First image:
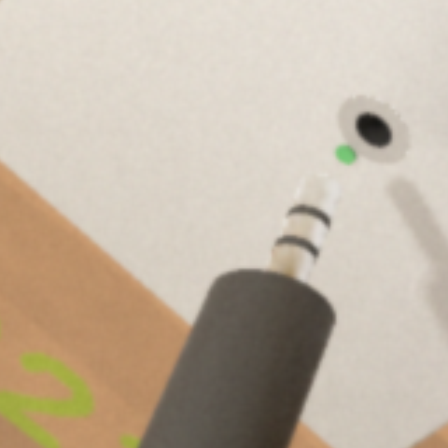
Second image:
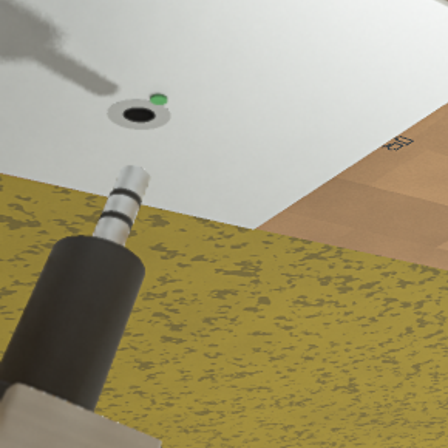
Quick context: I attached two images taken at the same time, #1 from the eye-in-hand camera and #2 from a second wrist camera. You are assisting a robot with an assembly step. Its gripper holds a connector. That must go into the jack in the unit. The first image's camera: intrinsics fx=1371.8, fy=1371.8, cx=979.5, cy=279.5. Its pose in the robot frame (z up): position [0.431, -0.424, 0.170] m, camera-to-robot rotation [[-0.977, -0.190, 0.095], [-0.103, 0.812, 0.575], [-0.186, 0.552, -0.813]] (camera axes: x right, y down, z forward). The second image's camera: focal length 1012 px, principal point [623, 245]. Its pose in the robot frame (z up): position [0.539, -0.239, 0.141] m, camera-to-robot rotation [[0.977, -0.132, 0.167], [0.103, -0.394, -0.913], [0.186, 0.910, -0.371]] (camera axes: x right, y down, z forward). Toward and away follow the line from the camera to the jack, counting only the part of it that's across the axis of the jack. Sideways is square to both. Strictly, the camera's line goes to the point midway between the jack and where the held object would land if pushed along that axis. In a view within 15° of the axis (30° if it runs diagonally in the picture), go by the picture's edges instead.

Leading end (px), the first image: [324, 183]
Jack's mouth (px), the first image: [374, 130]
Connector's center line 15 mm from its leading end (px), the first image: [269, 315]
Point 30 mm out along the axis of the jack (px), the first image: [161, 310]
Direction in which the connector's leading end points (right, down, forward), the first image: [0.00, -0.78, 0.63]
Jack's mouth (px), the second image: [139, 114]
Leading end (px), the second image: [136, 172]
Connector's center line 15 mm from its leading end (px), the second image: [96, 269]
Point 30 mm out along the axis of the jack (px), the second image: [141, 340]
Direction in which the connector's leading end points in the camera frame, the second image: [0.00, -0.78, 0.63]
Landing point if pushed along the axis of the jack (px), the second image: [136, 111]
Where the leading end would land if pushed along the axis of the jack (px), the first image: [376, 138]
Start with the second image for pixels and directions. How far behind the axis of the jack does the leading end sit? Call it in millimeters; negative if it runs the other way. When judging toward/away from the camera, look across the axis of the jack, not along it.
-1
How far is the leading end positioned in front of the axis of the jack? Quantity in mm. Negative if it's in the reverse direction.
1
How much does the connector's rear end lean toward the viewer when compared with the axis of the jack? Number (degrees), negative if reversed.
12
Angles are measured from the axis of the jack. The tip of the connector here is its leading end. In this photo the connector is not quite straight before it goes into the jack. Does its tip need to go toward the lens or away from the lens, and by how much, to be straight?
Toward the lens, 12°
